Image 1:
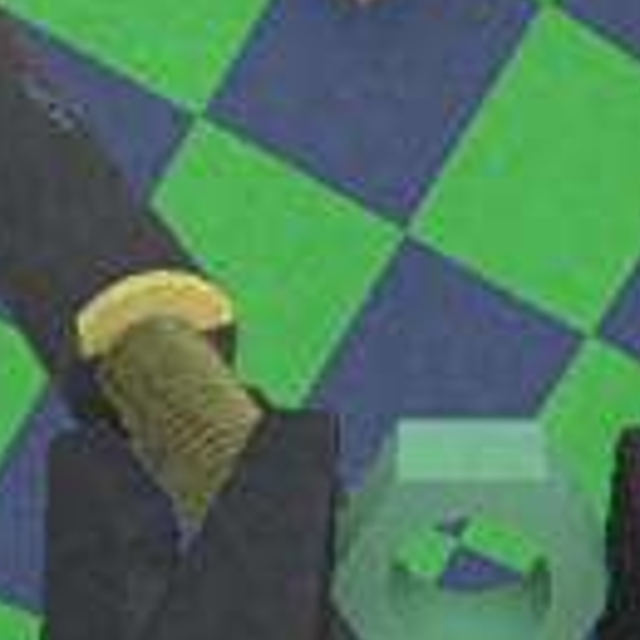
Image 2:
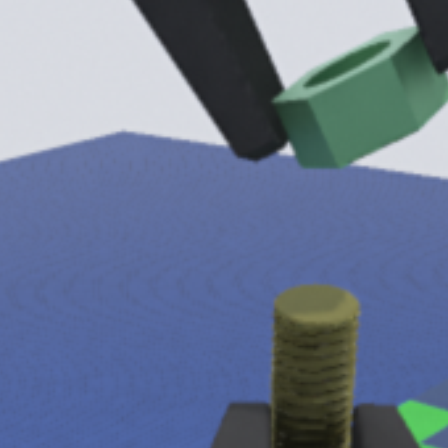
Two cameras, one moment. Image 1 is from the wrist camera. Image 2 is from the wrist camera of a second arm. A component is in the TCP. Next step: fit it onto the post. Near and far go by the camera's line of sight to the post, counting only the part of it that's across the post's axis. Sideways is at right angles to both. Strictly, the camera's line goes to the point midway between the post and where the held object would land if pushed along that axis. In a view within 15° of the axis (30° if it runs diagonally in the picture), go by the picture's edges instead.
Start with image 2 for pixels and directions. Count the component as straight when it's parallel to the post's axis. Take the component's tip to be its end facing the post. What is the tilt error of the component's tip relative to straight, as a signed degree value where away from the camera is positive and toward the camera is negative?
-7°
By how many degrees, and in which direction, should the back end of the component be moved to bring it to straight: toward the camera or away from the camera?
7°, toward the camera
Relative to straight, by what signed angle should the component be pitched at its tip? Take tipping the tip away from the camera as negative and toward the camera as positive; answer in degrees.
-7°
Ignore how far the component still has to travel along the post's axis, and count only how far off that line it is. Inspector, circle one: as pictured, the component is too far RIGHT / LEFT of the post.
Right
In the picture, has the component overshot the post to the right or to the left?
It has overshot to the right.
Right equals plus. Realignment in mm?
-4.4 mm
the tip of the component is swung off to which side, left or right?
right
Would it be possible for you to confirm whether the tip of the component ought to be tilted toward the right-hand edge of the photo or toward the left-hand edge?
It ought to be tilted toward the left-hand edge.
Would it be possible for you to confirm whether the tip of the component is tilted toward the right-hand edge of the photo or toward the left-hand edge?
It is tilted toward the right-hand edge.
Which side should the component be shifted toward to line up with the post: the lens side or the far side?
the lens side
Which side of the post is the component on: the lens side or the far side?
the far side
